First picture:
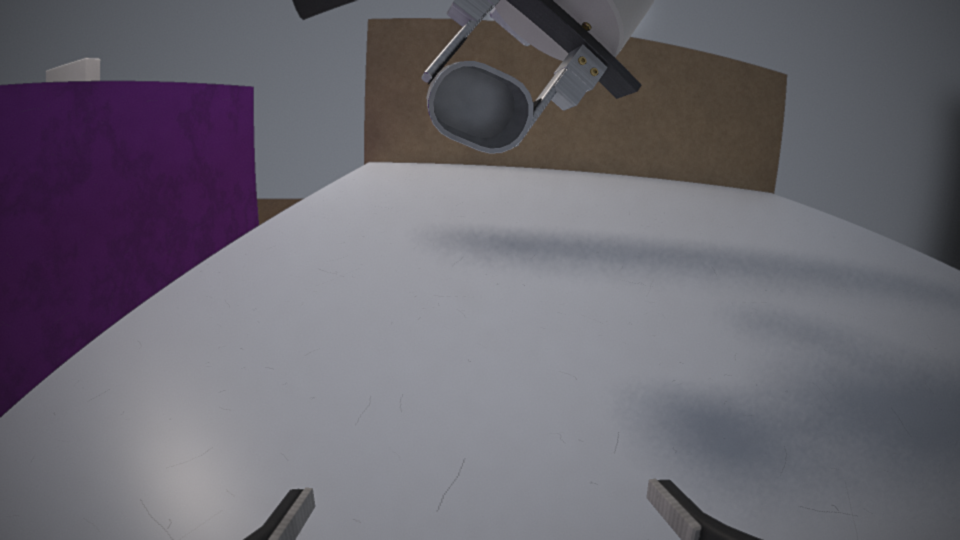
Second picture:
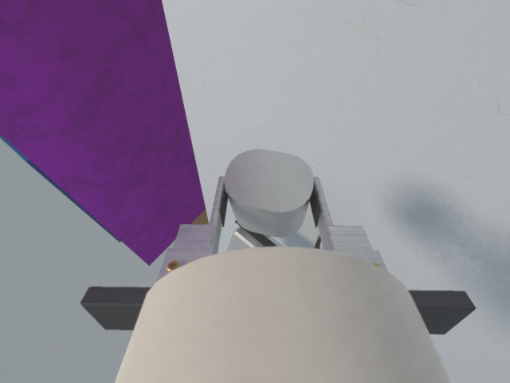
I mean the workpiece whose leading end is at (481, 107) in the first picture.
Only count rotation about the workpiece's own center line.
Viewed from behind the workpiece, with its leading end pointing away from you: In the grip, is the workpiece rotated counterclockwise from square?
No
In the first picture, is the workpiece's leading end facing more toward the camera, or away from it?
Toward
